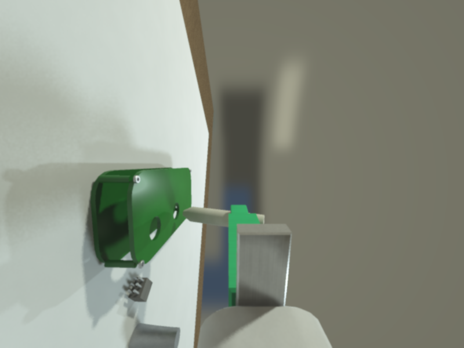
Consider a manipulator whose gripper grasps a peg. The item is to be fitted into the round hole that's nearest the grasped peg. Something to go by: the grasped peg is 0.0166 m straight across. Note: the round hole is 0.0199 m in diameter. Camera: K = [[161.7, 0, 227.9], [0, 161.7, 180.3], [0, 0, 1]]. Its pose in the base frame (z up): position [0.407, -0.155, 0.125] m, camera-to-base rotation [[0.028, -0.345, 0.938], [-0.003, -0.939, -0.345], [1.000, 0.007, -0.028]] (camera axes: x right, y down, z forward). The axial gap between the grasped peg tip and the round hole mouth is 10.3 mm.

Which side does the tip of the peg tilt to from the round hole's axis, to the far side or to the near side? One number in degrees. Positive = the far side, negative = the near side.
+13

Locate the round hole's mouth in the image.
x=176, y=210

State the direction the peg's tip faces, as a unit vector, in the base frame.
[0.25, -0.03, -0.97]

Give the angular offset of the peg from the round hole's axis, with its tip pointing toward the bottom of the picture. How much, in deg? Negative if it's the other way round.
-6

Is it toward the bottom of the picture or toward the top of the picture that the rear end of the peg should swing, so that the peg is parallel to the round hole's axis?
Up

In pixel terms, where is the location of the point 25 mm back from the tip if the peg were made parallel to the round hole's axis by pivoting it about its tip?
x=206, y=213

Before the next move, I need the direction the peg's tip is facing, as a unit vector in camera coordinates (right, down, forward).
[-0.96, -0.06, 0.27]

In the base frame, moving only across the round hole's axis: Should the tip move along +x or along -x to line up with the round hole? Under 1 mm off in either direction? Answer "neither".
+x

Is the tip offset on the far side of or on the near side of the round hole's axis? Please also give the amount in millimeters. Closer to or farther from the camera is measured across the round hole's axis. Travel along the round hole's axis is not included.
Can't tell exactly from this view: somewhere between 8.0 mm to the near side and 6.0 mm to the far side. A closer look or another angle would help.

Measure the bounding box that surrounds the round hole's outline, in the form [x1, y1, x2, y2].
[173, 202, 179, 219]

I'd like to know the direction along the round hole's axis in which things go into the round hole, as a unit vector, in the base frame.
[0.00, 0.00, -1.00]

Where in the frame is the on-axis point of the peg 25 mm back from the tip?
x=204, y=215

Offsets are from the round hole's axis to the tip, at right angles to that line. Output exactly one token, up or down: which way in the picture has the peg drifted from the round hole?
down

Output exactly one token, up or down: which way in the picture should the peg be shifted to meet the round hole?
up
